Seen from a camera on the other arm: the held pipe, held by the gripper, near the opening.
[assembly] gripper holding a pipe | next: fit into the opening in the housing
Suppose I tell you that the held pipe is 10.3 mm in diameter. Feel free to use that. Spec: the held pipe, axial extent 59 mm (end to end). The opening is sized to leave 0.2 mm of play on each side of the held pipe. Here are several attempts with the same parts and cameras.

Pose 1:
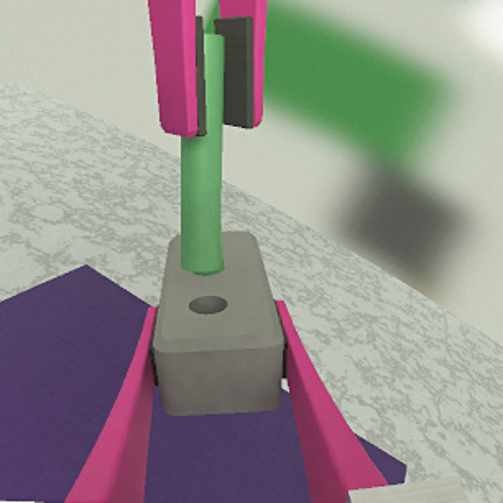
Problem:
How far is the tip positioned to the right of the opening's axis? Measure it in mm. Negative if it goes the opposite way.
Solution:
-1.5
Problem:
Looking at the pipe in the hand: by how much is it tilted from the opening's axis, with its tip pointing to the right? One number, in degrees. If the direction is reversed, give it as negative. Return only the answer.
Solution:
-4
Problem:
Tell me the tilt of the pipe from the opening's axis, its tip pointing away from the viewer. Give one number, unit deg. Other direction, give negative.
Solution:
-6
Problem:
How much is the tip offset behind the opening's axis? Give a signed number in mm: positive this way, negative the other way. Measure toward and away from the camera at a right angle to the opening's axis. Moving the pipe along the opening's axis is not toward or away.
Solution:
-0.2
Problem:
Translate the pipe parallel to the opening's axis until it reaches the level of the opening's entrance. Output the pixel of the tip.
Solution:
[202, 305]

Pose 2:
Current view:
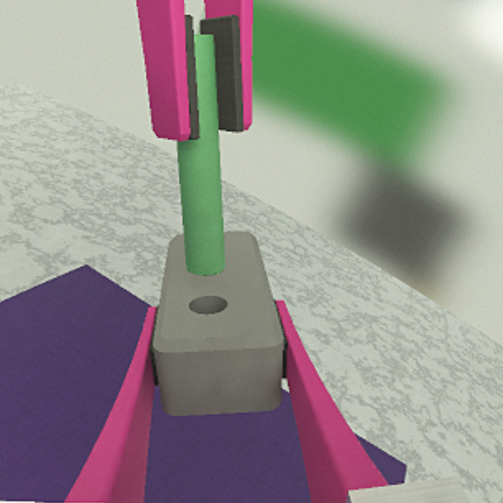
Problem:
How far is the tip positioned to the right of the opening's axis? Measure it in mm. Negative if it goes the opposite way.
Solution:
0.0
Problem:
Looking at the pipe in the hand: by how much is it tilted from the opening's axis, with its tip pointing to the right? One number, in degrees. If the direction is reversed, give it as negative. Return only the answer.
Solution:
0
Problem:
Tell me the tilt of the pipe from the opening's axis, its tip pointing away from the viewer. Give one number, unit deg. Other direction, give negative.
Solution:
0
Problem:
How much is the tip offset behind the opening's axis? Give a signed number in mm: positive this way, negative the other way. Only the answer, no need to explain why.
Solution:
0.0
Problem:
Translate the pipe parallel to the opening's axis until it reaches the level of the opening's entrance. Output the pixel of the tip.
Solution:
[208, 304]

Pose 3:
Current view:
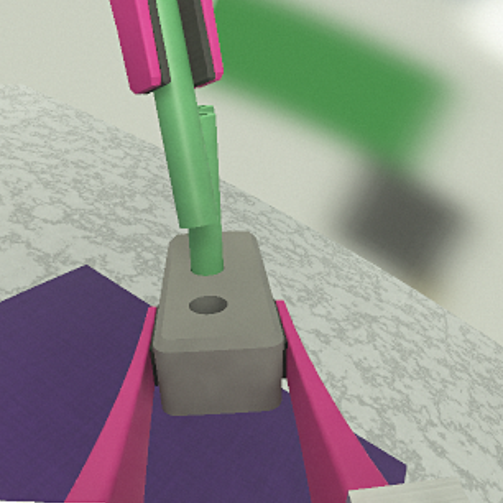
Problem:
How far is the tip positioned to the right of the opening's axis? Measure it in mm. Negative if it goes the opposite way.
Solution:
-1.0
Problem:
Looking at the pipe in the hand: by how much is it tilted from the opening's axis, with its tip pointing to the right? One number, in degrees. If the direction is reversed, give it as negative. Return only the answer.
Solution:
7
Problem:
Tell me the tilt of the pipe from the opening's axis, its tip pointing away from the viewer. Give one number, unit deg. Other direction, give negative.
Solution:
-12
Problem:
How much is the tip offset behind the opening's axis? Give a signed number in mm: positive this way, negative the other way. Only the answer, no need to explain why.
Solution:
1.4
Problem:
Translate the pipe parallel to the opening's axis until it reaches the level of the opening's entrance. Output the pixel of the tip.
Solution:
[204, 302]
